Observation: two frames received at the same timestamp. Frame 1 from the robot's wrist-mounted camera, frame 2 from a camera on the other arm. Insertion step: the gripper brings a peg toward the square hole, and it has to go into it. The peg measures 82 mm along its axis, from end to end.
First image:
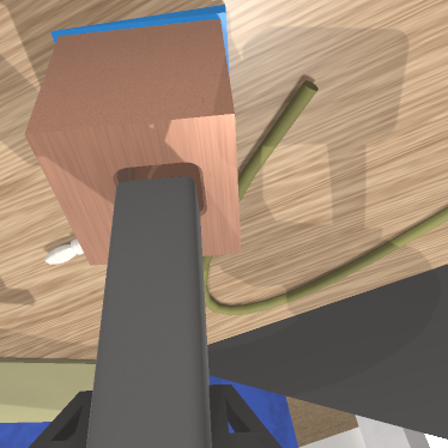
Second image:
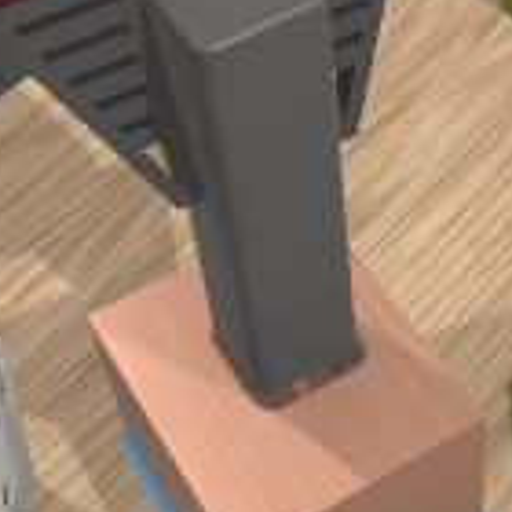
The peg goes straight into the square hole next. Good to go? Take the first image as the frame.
Yes. It's lined up and straight, so slide it straight in.
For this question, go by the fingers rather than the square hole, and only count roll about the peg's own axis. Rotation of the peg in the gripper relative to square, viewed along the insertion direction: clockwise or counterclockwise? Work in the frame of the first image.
Counterclockwise
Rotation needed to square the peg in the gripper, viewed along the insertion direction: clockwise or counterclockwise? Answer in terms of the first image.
Clockwise
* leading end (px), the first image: (160, 202)
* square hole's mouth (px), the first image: (162, 194)
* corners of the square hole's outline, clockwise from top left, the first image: (113, 171), (198, 163), (205, 215), (130, 221)
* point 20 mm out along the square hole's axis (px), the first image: (160, 258)
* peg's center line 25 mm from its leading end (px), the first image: (158, 287)
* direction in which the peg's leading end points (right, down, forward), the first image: [-0.04, -0.72, 0.70]
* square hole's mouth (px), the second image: (288, 341)
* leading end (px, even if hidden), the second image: (284, 334)
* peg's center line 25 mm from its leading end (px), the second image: (271, 247)
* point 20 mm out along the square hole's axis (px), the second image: (277, 274)
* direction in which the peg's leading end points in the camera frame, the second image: [0.08, 0.66, 0.75]
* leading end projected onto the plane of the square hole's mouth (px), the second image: (285, 342)
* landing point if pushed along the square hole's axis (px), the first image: (160, 194)
